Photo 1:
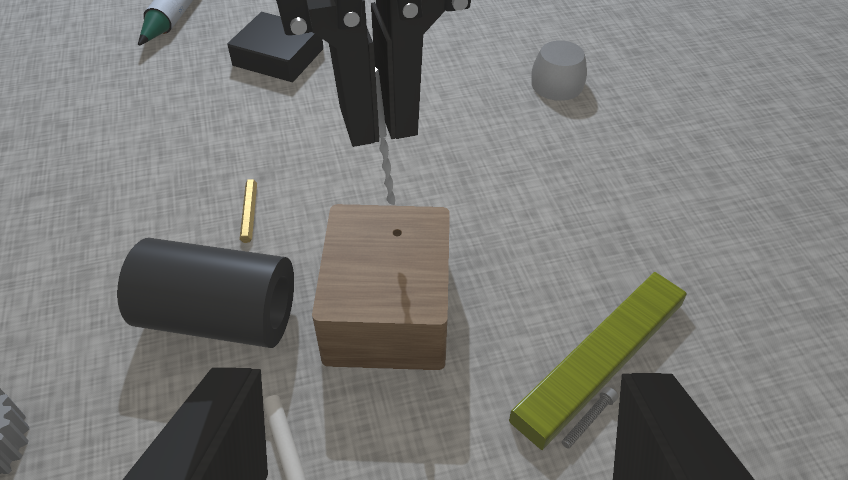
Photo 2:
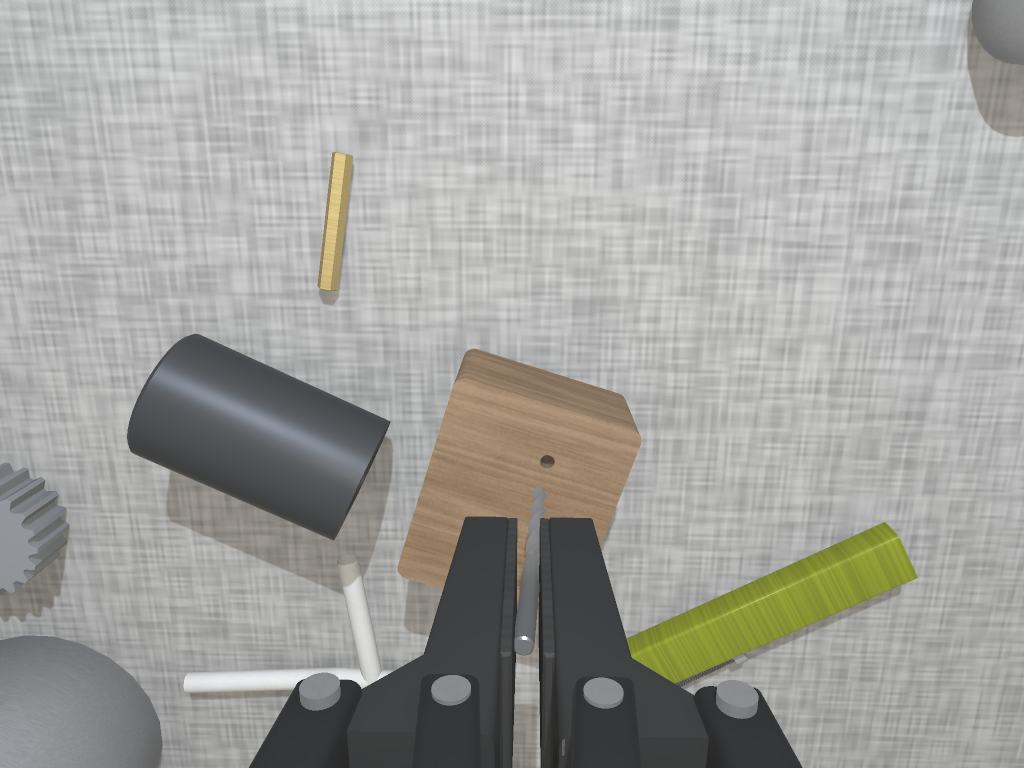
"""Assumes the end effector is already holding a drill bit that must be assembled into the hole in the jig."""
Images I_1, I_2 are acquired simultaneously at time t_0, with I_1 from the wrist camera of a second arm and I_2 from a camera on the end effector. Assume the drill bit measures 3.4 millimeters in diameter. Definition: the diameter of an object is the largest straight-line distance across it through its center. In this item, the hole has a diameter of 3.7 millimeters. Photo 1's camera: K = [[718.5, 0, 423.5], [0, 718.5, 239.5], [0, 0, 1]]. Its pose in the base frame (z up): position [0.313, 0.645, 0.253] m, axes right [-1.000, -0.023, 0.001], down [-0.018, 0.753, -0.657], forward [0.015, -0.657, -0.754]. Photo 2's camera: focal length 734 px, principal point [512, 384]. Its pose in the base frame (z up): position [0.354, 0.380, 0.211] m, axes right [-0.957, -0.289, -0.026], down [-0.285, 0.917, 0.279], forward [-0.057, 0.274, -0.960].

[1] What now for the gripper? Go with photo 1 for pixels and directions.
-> Swing the drill bit's rear end 3.6° right, pivoting on its leading end. Move the drill bit 1.8 mm right. Then guide it straight in.
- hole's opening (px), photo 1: [397, 232]
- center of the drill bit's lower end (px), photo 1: [391, 202]
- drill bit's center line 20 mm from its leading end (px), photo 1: [386, 164]
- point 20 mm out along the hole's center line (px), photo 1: [395, 198]
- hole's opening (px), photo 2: [547, 462]
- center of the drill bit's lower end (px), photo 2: [540, 491]
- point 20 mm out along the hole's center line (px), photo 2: [549, 494]
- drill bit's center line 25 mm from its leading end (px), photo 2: [535, 539]
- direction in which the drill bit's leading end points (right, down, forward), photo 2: [0.08, -0.25, 0.96]
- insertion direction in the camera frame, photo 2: [0.03, -0.28, 0.96]
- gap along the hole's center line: 18.2 mm
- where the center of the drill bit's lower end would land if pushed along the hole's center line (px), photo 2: [540, 462]
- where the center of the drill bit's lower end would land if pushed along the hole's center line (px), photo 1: [392, 233]
